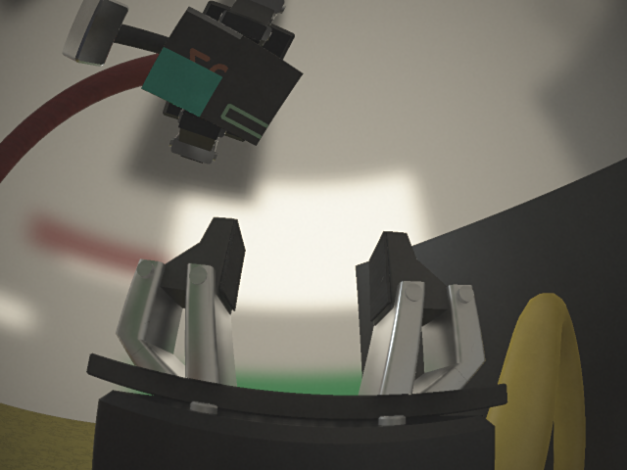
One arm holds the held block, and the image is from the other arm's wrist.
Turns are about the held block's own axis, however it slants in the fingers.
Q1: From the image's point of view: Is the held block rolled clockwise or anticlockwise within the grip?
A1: clockwise

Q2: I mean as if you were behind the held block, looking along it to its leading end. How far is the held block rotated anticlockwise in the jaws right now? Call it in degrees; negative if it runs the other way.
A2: +8.6

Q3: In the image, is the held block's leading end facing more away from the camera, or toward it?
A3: toward
